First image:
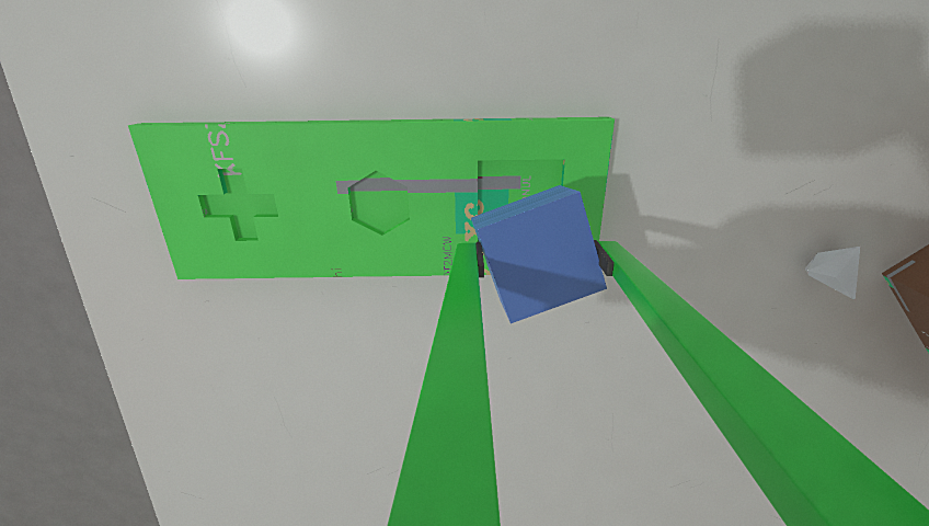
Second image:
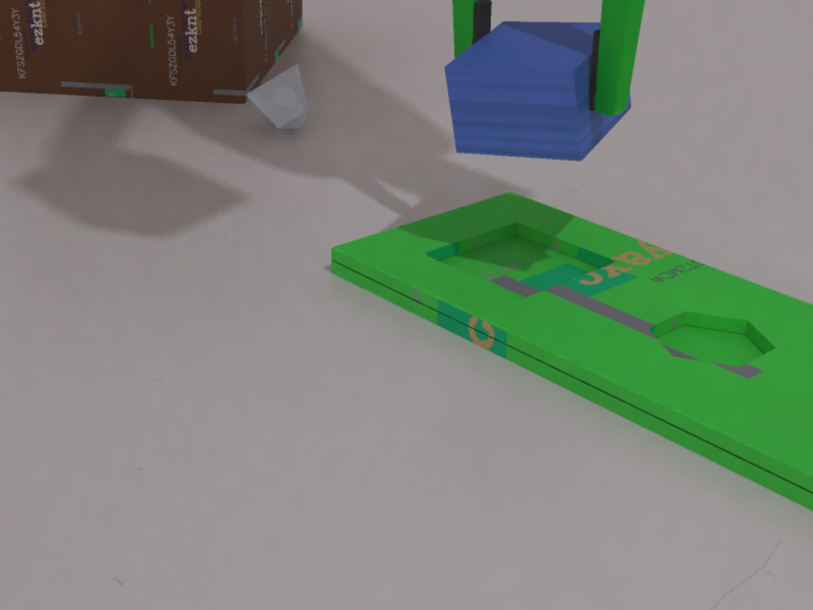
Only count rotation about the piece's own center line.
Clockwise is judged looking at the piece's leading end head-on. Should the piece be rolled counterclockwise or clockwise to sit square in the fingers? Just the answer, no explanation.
counterclockwise
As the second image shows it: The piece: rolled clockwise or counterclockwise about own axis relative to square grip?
counterclockwise
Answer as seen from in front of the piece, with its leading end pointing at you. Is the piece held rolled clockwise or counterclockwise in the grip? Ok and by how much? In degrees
clockwise, 18.9°
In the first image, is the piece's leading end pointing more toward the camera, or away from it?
away
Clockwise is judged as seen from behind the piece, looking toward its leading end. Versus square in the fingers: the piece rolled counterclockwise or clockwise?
counterclockwise
